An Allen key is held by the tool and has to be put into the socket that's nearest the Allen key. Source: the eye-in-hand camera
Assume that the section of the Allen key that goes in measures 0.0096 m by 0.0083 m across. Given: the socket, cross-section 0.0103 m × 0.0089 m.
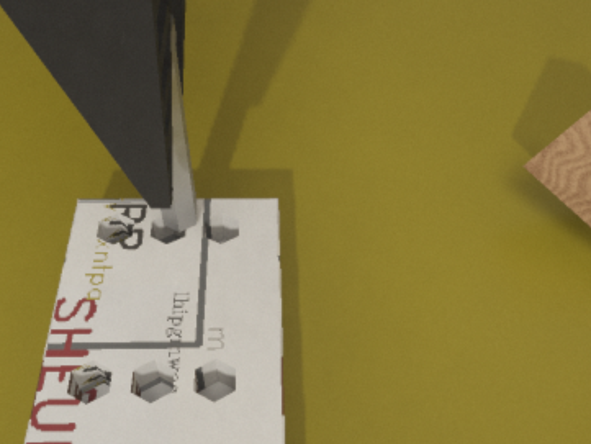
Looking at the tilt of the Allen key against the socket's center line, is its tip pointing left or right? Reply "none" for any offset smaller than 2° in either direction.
none
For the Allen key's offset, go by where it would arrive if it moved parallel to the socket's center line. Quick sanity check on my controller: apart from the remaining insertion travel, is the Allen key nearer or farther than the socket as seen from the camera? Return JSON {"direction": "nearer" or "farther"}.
{"direction": "farther"}
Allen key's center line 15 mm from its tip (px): (174,178)
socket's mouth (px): (168,228)
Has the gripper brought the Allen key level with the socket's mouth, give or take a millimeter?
yes
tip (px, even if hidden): (181,219)
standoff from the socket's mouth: 0 mm
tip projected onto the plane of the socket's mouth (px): (181,219)
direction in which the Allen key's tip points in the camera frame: [-0.02, 0.61, 0.79]
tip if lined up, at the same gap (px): (168,228)
